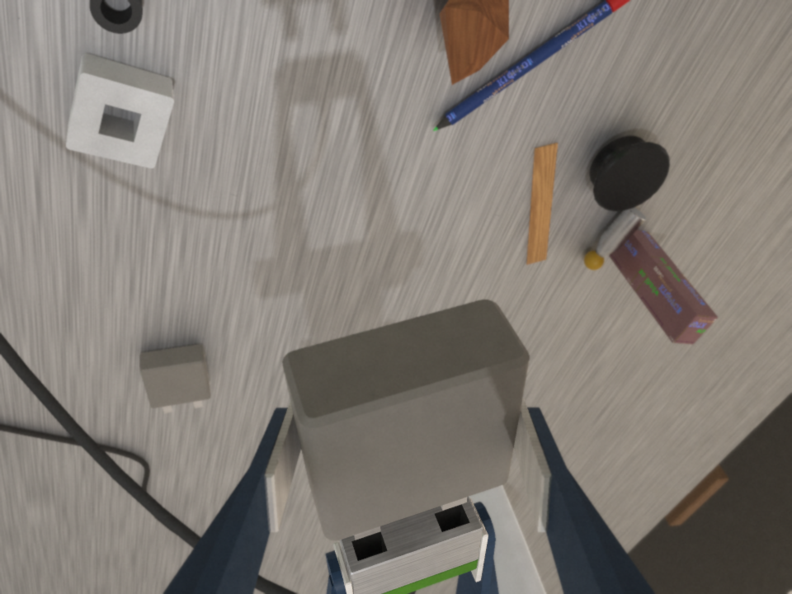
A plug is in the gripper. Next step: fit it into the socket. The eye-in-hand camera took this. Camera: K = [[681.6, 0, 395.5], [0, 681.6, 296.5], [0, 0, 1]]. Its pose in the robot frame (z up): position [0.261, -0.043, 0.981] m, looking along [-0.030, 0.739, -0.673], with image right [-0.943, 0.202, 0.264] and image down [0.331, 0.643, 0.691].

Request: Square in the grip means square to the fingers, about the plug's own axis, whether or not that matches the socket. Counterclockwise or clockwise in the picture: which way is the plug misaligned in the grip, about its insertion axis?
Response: counterclockwise
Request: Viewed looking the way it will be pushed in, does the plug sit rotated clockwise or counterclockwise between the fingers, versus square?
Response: counterclockwise
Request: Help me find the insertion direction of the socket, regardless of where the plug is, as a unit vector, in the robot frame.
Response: [0.20, 0.98, 0.02]
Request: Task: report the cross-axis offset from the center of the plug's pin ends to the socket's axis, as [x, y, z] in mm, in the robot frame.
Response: [-0.5, 0.1, 0.1]
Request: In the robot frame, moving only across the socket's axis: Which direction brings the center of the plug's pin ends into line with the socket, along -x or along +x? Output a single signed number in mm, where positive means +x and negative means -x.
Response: -0.5
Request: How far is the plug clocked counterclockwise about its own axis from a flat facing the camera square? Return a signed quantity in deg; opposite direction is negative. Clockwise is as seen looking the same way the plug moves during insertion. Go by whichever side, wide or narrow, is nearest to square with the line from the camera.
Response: 19
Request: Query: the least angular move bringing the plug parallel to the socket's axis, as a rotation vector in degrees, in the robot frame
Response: [0, 0, 0]
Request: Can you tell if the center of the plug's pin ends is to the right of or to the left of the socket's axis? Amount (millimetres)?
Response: 0.5 mm left
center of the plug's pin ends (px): [409, 514]
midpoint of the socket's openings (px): [411, 531]
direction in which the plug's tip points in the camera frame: [0.02, 0.71, 0.71]
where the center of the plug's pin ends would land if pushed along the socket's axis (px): [409, 532]
